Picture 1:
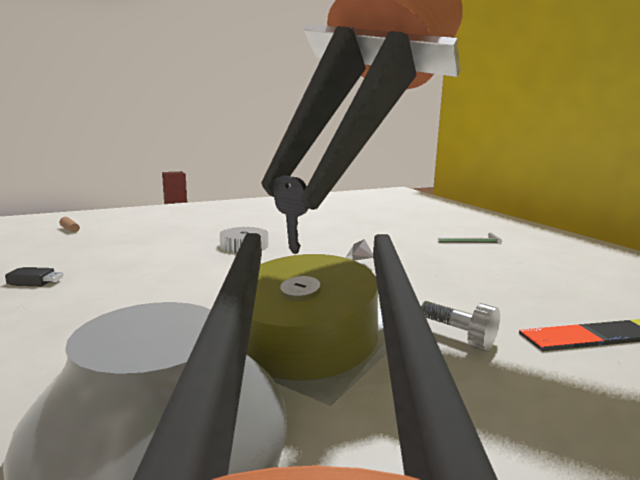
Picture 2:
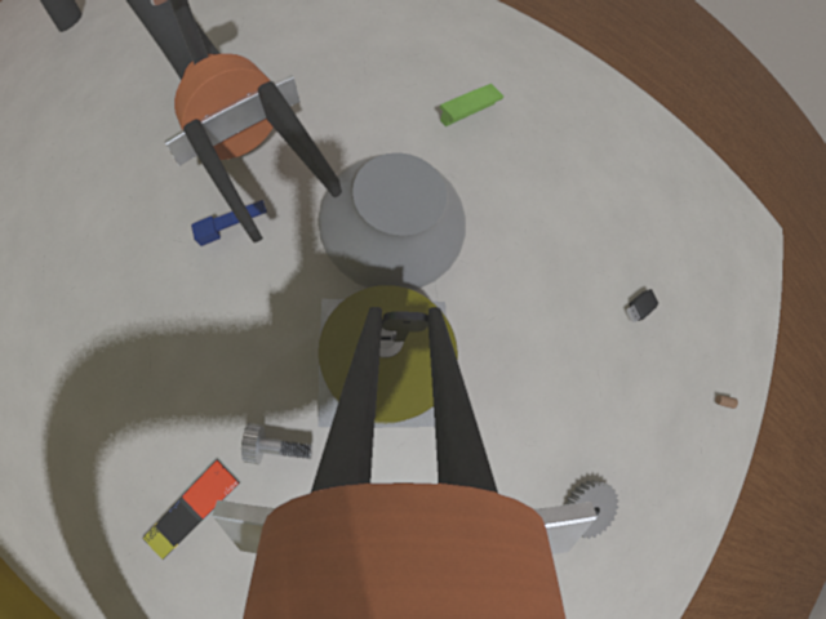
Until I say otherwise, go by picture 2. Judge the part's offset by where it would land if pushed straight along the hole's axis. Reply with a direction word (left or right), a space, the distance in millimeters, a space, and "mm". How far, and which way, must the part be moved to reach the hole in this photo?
left 5.8 mm
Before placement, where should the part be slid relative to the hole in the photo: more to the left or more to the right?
It should be slid more to the left.
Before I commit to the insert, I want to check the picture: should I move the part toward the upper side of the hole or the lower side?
Move it toward the upper side in the picture.
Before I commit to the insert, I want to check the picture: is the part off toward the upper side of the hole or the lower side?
It's off toward the lower side in the picture.
